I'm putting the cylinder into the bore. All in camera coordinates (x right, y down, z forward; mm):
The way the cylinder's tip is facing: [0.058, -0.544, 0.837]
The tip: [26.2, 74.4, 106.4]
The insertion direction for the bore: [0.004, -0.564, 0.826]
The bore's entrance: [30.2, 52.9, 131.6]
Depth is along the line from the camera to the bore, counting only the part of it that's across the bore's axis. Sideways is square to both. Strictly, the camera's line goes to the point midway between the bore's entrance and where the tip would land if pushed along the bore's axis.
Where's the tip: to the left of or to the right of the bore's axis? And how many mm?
Left, 4.6 mm

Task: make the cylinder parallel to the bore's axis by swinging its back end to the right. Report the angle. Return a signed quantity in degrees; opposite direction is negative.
3

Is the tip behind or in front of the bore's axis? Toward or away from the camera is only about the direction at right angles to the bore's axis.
Behind

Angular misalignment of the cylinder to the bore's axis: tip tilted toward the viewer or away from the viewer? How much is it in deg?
Away, 2°
